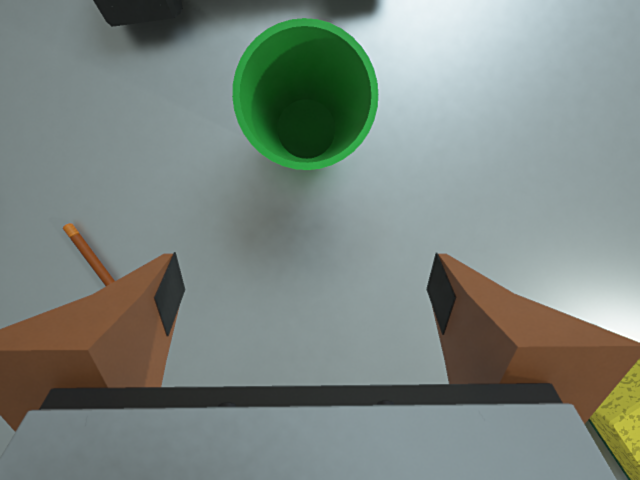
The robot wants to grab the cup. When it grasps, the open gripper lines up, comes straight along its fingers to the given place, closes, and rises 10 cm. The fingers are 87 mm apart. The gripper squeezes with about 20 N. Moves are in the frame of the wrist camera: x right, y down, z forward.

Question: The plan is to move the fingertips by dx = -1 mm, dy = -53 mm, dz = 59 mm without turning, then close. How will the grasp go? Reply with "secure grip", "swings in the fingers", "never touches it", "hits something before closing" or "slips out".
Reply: slips out

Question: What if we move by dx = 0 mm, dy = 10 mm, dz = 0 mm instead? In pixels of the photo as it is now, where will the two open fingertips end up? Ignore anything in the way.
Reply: (180, 301) and (430, 300)

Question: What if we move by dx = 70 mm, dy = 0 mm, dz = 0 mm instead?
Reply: (384, 271) and (629, 271)

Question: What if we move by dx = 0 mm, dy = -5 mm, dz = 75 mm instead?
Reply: (230, 250) and (391, 250)

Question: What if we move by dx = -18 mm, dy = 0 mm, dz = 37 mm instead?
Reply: (170, 264) and (367, 264)

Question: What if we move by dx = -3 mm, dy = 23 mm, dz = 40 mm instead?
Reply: (206, 315) and (398, 315)

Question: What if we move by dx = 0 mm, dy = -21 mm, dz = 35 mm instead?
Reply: (210, 217) and (408, 217)

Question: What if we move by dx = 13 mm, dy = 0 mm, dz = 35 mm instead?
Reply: (239, 264) and (436, 264)

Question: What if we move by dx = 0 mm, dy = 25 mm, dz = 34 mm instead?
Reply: (209, 323) and (408, 323)
